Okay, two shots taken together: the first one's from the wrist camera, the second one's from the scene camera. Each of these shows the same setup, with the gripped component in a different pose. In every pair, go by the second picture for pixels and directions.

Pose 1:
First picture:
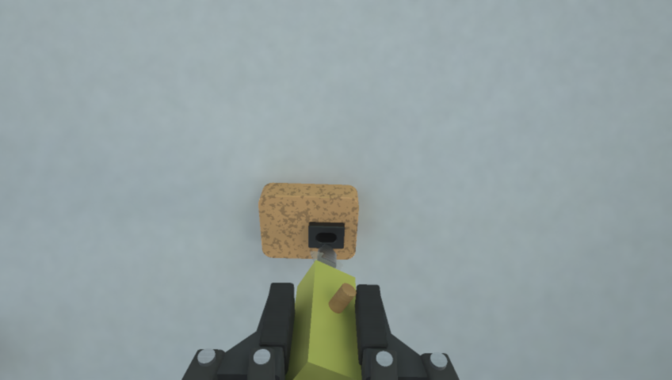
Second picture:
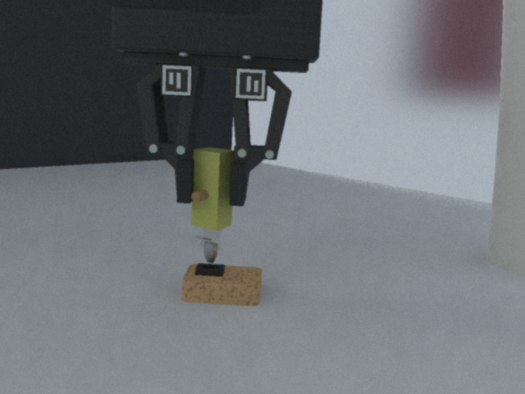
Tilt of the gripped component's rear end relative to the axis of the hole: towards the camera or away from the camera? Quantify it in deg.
Towards, 1.6°
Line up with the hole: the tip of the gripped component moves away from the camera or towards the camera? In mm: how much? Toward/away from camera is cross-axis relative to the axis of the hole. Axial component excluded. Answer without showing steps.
Towards, 4 mm
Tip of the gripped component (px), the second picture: (210, 261)
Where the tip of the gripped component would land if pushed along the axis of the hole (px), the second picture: (210, 264)
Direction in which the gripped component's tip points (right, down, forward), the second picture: [-0.06, 0.98, 0.21]

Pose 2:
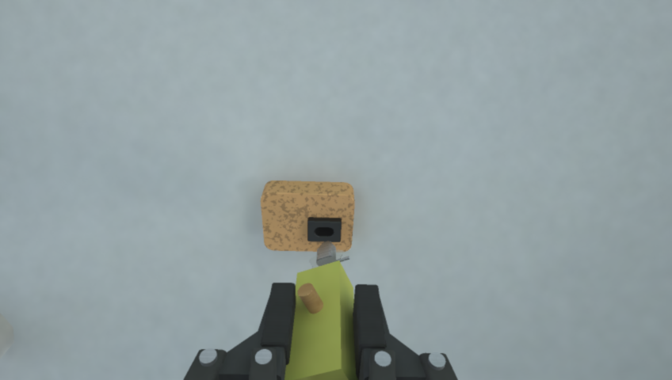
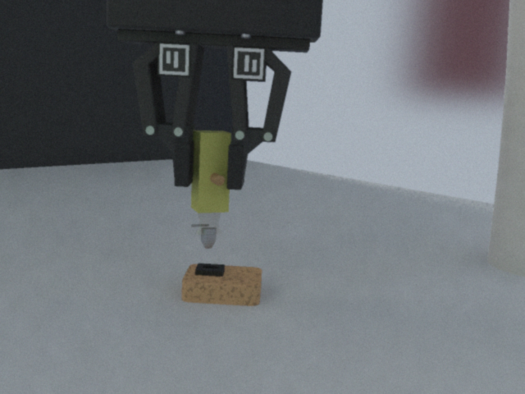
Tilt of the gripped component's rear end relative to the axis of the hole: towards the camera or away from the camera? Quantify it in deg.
0.0°
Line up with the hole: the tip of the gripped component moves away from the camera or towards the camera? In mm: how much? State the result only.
Away, 3 mm
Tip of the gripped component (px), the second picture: (208, 247)
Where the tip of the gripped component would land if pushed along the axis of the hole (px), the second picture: (207, 268)
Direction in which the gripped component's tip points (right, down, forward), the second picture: [-0.05, 0.98, 0.19]

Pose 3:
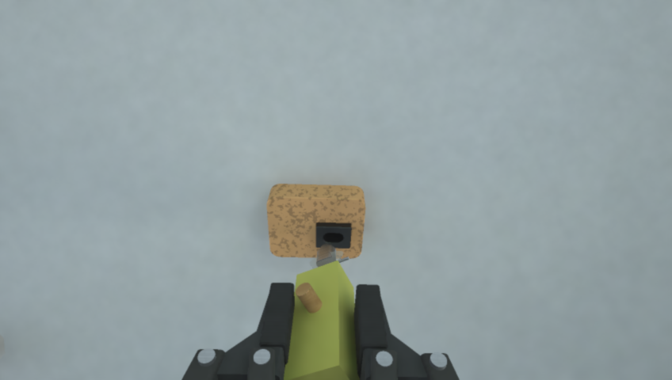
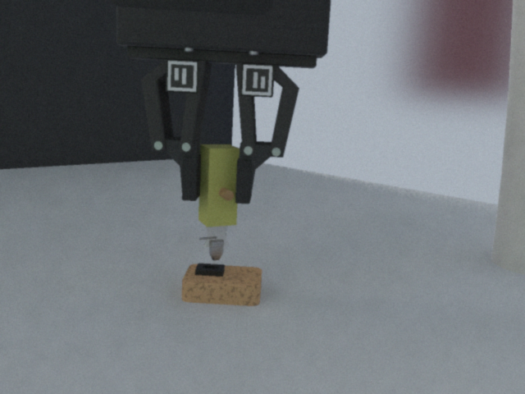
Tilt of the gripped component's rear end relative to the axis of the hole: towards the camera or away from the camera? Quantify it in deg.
Towards, 1.8°
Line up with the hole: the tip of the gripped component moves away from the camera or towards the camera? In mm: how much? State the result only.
Towards, 1 mm
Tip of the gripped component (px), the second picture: (215, 259)
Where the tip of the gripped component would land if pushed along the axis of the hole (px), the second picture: (215, 266)
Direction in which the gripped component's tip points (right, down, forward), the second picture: [-0.05, 0.98, 0.22]

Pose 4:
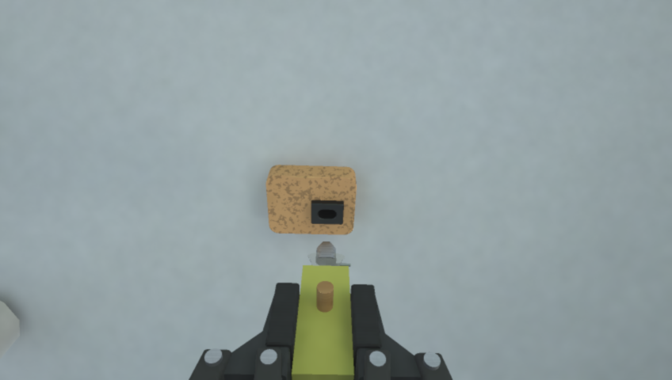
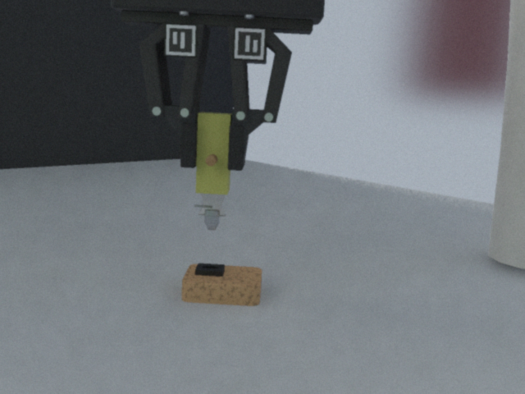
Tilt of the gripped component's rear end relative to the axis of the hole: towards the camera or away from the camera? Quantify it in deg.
0.0°
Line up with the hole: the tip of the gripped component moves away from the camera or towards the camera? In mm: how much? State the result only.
0 mm
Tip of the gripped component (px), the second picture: (211, 229)
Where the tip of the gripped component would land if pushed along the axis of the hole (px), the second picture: (210, 266)
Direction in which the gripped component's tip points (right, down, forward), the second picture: [-0.05, 0.98, 0.19]

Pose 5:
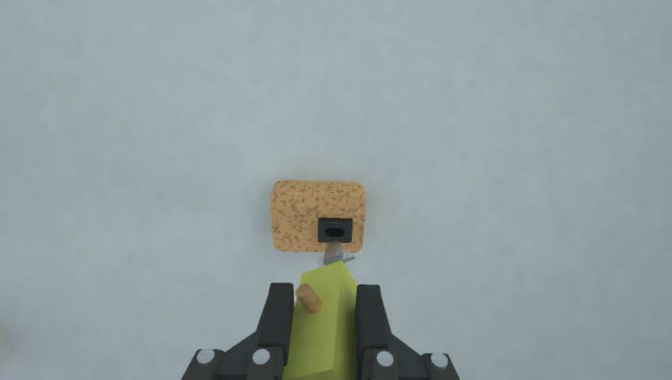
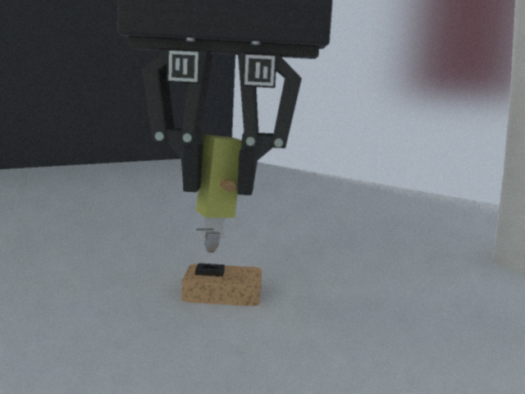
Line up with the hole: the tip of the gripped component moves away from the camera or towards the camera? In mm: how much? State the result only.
Away, 1 mm
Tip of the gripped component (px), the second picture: (210, 252)
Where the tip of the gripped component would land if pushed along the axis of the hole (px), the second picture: (210, 267)
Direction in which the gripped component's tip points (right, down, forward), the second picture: [-0.13, 0.98, 0.18]

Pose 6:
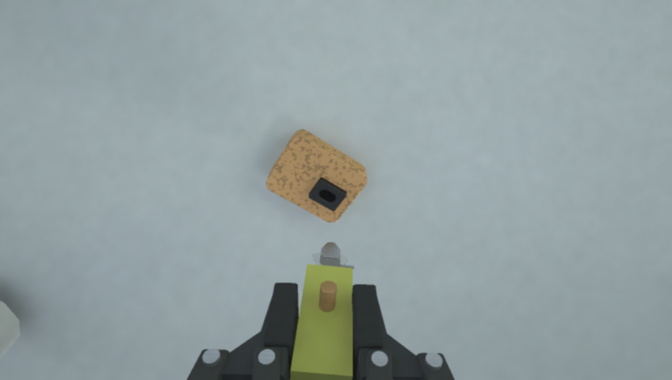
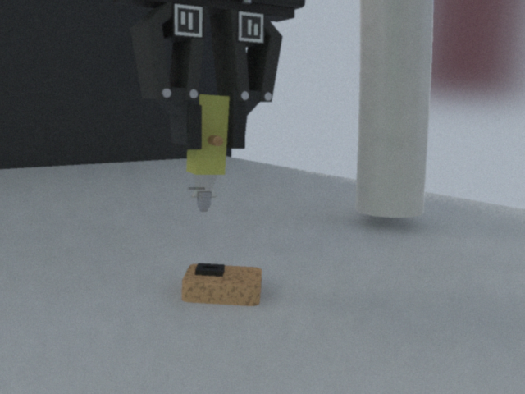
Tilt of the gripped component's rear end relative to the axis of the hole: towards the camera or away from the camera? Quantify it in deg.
Away, 2.5°
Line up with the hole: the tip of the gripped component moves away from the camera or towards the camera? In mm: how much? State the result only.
Towards, 5 mm
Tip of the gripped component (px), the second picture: (203, 211)
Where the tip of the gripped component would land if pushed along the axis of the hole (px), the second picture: (201, 264)
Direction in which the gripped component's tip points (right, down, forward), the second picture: [-0.06, 0.99, 0.14]
